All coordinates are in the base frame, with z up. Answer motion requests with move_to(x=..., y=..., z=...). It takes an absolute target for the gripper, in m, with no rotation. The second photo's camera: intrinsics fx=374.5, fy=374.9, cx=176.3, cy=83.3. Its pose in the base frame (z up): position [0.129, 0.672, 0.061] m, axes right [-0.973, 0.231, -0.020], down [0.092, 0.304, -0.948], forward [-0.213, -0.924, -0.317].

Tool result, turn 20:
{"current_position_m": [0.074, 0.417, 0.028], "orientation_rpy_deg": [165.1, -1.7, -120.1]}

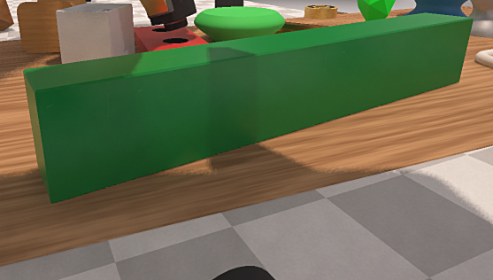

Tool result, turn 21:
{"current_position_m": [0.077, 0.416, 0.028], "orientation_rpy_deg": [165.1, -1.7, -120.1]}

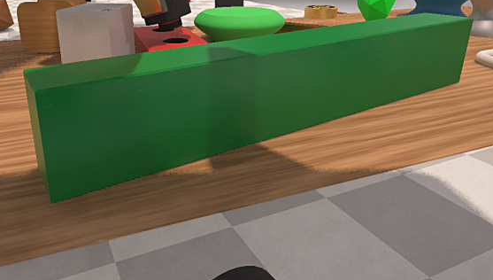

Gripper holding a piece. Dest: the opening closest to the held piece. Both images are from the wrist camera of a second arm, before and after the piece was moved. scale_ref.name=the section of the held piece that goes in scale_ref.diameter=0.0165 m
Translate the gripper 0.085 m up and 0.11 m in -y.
move_to(x=0.077, y=0.306, z=0.113)
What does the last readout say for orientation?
[165.1, -1.7, -120.1]
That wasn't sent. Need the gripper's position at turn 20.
[0.074, 0.417, 0.028]
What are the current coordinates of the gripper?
[0.077, 0.416, 0.028]
